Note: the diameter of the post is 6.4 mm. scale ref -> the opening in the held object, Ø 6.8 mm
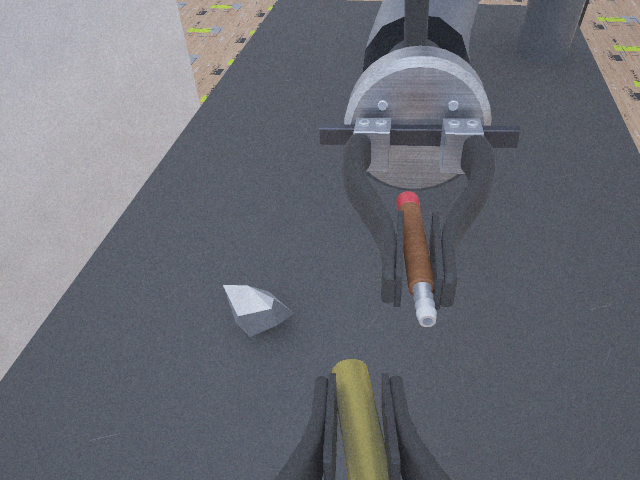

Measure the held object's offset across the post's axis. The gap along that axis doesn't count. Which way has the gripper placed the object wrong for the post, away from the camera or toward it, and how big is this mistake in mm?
Away from the camera, 18.8 mm.

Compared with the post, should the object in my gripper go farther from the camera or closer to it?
It should go closer to the camera.

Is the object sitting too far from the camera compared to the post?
Yes

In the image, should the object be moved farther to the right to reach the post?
Yes

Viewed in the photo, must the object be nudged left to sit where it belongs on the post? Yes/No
No

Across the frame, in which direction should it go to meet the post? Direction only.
right

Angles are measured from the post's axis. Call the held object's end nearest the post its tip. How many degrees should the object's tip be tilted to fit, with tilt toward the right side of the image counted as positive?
10°

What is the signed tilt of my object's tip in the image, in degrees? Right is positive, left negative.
-10°

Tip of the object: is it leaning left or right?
Left.
